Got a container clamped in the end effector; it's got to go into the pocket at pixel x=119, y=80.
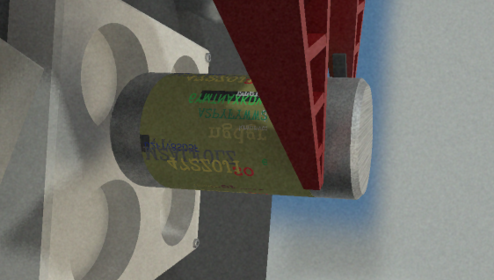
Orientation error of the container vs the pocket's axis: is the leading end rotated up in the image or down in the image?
Down
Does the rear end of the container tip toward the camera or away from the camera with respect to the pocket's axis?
Toward
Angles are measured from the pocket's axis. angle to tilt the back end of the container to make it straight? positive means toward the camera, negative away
-9.5°
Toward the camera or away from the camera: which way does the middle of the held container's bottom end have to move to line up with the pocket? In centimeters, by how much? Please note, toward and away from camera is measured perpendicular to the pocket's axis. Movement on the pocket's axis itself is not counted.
1.6 cm away
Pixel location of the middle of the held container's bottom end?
(149, 129)
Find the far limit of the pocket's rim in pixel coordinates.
(148, 85)
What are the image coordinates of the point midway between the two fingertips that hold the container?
(331, 148)
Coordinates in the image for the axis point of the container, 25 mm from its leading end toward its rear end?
(215, 132)
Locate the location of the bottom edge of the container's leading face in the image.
(149, 180)
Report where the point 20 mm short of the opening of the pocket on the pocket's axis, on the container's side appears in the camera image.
(171, 84)
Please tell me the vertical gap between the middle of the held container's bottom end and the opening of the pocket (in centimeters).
2.1
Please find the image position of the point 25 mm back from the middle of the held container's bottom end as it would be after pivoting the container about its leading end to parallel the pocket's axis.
(220, 134)
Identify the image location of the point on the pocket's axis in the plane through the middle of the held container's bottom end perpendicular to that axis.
(172, 84)
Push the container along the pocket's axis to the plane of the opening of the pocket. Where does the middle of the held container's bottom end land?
(90, 125)
